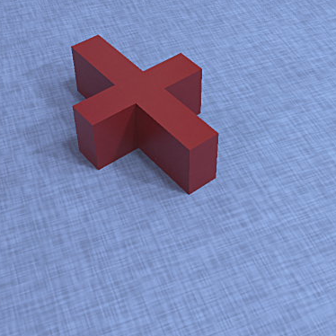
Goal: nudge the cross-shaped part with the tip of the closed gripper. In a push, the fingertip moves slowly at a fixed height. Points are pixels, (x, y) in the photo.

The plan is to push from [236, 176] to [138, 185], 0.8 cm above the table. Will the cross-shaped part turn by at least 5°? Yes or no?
Yes
